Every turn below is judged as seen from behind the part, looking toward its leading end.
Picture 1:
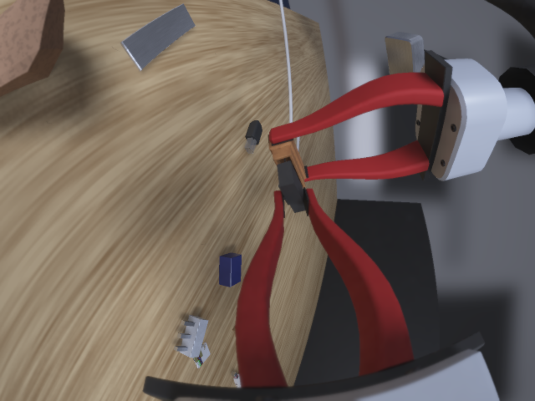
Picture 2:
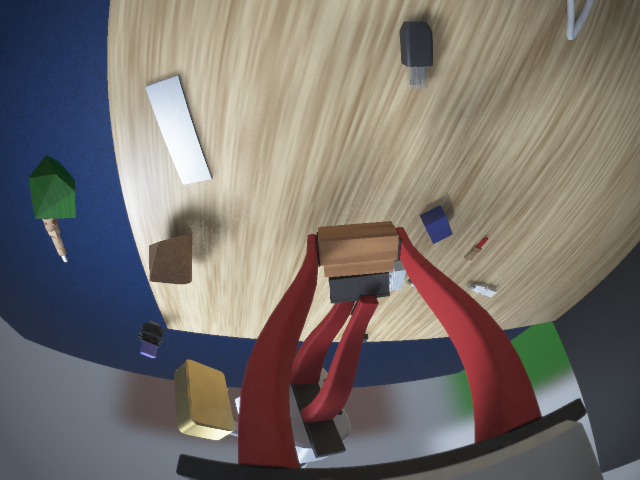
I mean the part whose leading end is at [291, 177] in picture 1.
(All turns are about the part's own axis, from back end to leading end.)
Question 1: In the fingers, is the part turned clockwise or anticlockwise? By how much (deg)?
Anticlockwise, 18 degrees
